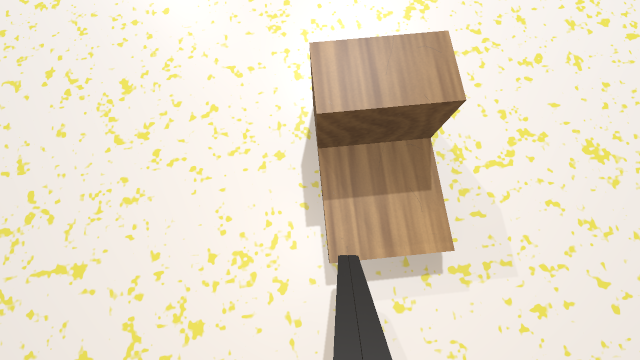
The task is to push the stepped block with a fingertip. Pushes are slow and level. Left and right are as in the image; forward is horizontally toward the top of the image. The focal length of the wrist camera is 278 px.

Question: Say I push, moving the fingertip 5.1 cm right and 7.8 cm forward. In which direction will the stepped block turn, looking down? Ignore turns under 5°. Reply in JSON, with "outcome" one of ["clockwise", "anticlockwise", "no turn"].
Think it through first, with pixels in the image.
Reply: The push goes from (347, 261) to (451, 87).
In the image, it goes mostly up.
The center of mass is at (375, 135).
The push's line passes right of the center of mass.
Pushing up, right of the center of mass, turns it counterclockwise.
Answer: {"outcome": "anticlockwise"}

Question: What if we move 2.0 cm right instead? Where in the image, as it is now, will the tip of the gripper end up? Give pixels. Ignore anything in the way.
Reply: (398, 261)

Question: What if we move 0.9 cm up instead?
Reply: (349, 262)
